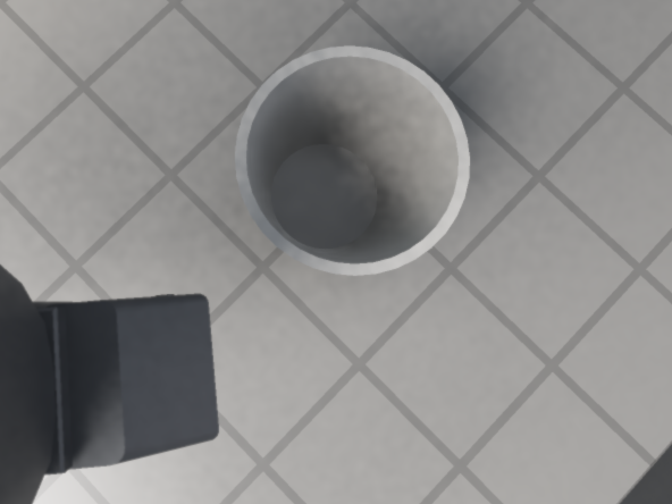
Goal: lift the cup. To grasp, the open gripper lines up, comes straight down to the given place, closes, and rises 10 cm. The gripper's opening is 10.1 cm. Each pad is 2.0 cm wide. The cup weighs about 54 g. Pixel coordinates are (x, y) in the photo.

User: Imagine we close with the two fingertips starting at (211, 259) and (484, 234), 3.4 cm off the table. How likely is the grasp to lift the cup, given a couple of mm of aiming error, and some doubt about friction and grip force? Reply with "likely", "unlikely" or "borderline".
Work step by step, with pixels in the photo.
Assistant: Way in: clear.
The fingers overlap it by 4.6 cm from their tips.
Width at the pads: 6.2 cm
Once gripped, the pads press on it about 20° from head-on.
Weight: about 54 g
Center of mass: (334, 181), 2.5 cm horizontally from the middle of where it's gripped
The pads can hold that.
Answer: likely
